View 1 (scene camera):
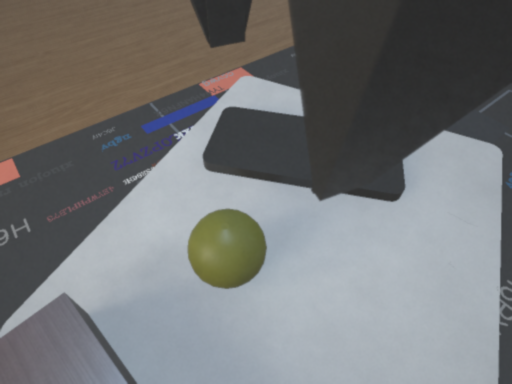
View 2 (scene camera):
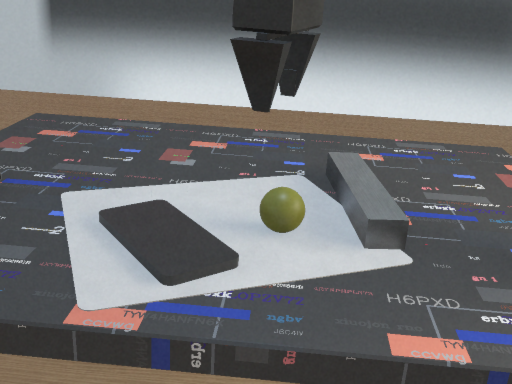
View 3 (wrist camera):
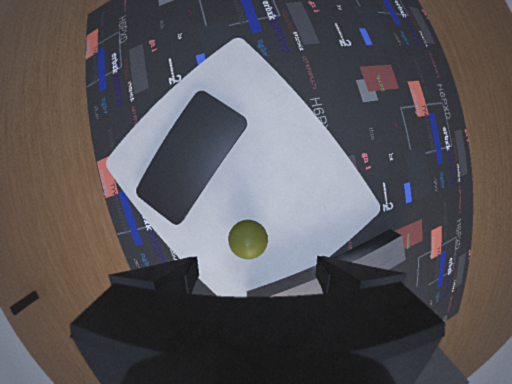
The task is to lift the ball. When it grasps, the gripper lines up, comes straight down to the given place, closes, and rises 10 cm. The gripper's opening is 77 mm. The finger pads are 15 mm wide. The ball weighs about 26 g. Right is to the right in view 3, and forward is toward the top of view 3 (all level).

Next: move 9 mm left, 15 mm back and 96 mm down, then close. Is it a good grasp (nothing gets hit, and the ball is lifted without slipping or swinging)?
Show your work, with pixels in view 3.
Open fingertips: (213, 238) and (284, 238)
Their height above the table: 25 mm
Way in: clear.
The fingers overlap it by 19 mm from their tips.
Width at the pads: 42 mm
Once gripped, the pads press on it about 10° from head-on.
Weight: about 26 g
Center of mass: (248, 239), 2 mm horizontally from the middle of where it's gripped
The pads can hold that.
Answer: Yes.
